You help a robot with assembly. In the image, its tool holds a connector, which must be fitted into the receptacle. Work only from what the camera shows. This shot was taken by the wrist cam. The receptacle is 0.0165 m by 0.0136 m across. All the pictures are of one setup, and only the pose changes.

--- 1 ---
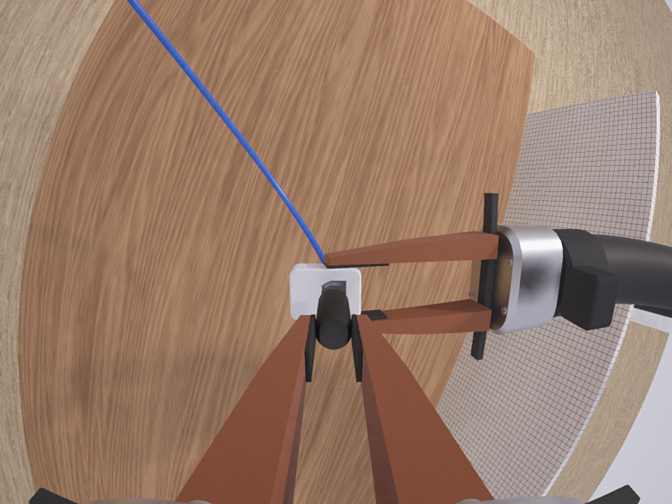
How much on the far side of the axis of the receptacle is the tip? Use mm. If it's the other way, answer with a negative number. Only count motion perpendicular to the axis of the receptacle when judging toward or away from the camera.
0.0
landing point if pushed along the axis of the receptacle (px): (333, 295)

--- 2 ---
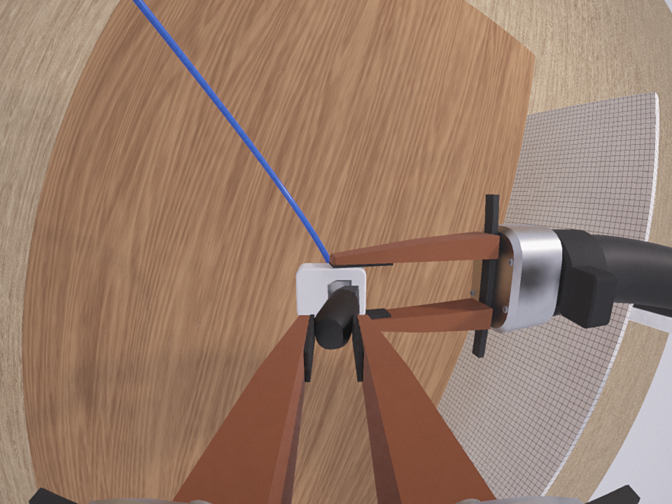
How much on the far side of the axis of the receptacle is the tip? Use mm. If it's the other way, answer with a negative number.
-0.5
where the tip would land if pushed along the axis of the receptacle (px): (346, 292)

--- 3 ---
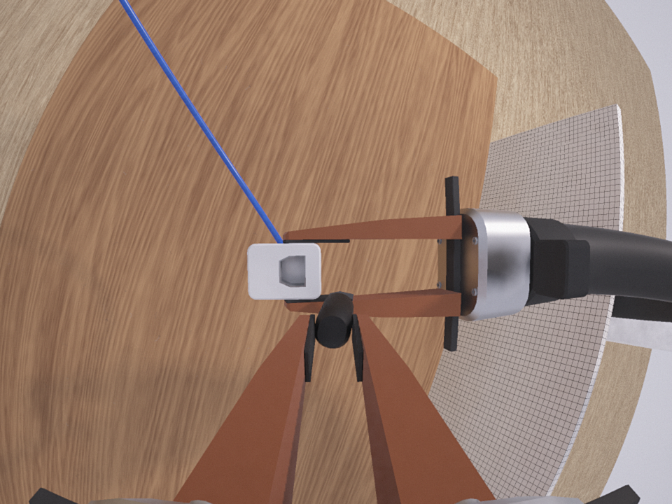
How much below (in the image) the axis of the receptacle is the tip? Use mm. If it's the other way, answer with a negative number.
19.3
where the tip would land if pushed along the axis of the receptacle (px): (338, 304)

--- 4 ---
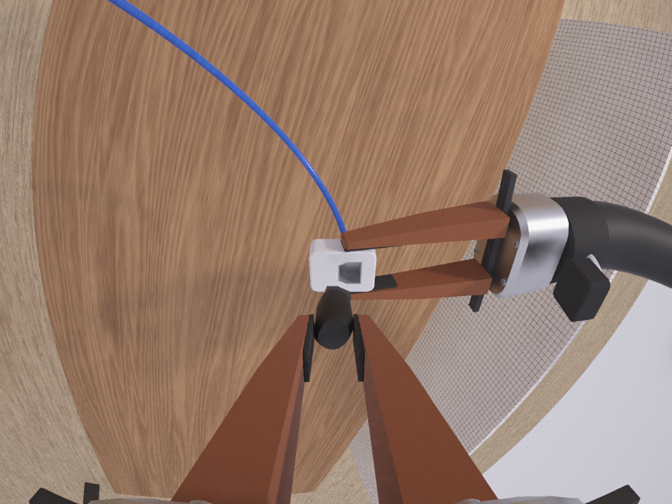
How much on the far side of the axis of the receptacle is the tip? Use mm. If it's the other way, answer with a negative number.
-3.6
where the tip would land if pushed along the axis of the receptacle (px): (333, 269)
